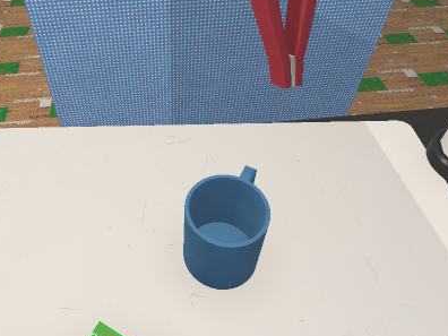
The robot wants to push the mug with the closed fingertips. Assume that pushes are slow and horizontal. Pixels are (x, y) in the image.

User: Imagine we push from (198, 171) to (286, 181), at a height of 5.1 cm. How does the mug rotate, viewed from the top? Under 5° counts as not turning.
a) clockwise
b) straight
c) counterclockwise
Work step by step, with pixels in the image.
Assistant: In the image, it goes mostly right.
The center of mass is at (225, 230). Projected to the push's height, it's at (226, 221).
The push's line passes above the center of mass.
Pushing right, above the center of mass, turns it clockwise.
Answer: a
